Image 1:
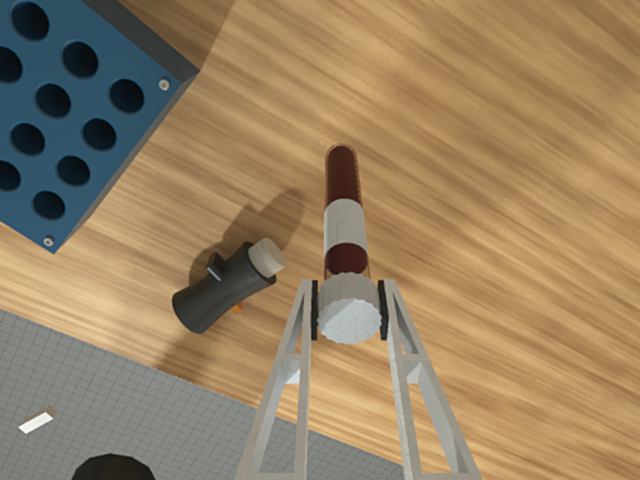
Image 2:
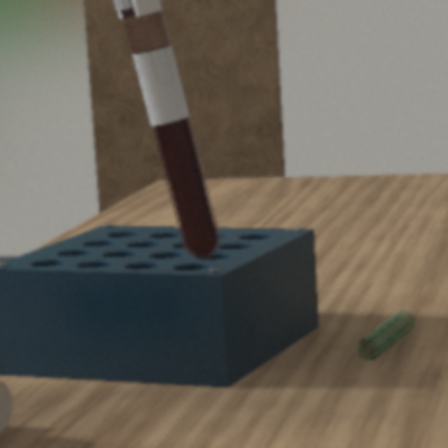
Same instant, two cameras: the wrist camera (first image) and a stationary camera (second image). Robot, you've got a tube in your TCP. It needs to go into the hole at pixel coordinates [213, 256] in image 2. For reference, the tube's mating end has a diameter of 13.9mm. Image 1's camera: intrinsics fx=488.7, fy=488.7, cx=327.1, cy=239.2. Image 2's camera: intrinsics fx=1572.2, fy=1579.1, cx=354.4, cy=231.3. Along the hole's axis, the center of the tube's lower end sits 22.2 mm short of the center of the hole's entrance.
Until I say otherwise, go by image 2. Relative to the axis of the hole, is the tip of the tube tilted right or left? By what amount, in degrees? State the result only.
11° right
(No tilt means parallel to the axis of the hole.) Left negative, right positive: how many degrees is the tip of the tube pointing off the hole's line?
11°
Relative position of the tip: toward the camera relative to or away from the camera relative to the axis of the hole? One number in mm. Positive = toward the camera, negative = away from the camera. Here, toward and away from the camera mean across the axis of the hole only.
+118.4
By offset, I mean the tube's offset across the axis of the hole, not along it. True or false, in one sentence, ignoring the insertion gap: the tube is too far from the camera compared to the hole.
False, it is not too far from the camera.
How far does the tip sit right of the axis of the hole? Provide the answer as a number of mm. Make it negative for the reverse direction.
-3.1
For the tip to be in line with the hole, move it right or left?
right
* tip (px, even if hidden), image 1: (340, 152)
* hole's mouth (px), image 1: (79, 59)
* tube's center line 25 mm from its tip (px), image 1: (342, 180)
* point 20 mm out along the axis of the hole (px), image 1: (59, 64)
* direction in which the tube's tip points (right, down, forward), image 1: [0.00, -0.58, 0.81]
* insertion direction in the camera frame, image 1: [-0.06, -0.43, 0.90]
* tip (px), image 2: (205, 257)
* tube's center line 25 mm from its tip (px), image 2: (188, 190)
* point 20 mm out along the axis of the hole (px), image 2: (211, 211)
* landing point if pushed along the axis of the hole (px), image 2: (209, 316)
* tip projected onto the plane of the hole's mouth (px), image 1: (337, 139)
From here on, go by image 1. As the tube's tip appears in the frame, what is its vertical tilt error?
Tip tilted up
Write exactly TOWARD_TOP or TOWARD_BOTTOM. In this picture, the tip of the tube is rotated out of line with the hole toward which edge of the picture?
TOWARD_TOP
